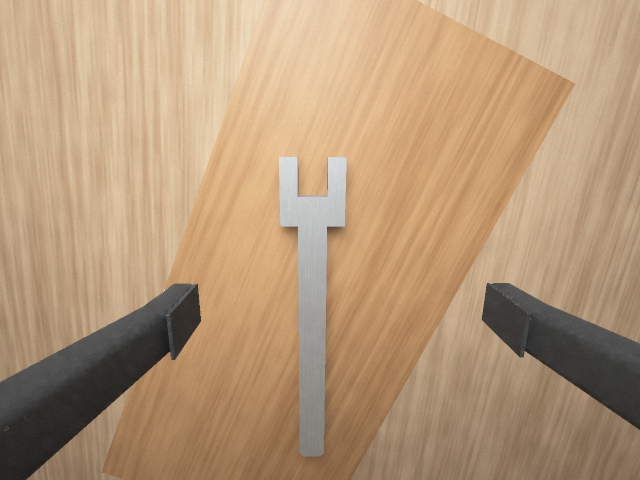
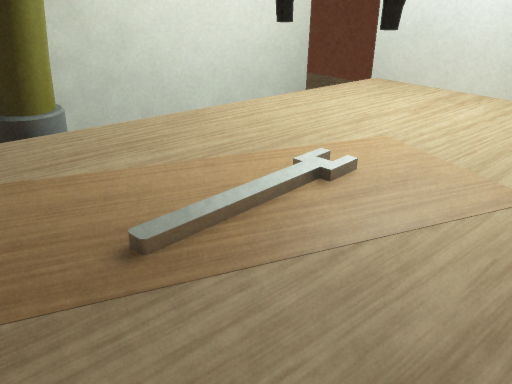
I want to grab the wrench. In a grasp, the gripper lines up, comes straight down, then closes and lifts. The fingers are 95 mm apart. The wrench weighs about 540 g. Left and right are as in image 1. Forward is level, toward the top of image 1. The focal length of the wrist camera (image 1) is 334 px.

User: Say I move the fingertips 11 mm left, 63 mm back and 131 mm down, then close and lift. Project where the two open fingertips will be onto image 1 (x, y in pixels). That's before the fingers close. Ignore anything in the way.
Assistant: [249, 304] and [374, 304]

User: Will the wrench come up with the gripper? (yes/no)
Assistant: yes
